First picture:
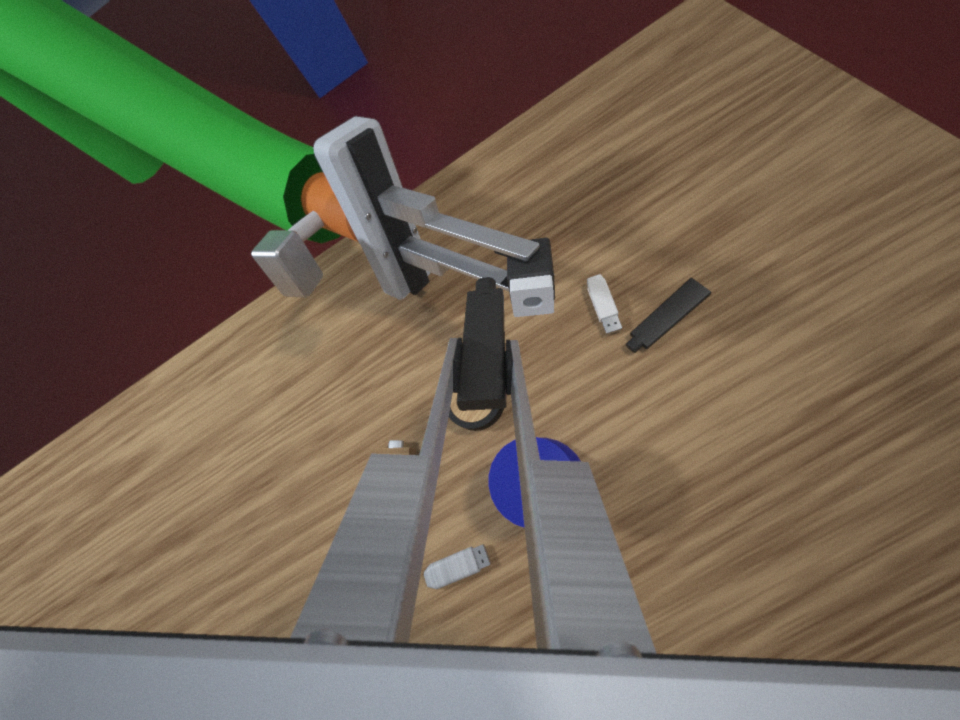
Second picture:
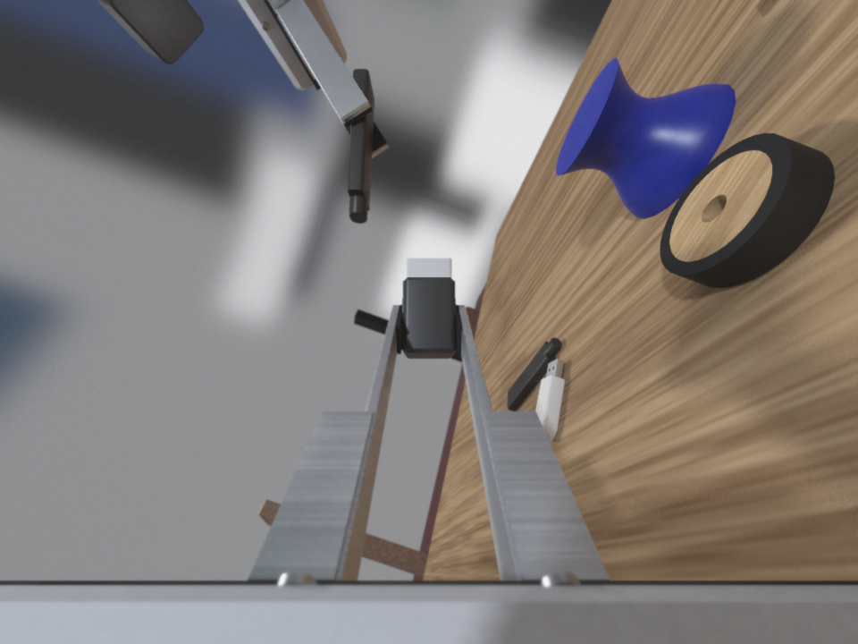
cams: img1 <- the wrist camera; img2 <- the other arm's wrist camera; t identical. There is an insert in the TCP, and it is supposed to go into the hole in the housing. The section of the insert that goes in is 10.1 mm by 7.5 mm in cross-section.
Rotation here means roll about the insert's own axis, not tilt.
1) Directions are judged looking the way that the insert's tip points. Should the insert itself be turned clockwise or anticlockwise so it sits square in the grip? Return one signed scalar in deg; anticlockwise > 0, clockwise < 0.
-10.4
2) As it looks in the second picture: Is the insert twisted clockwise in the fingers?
Yes
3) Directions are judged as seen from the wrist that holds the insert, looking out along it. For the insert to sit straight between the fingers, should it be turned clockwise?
Yes
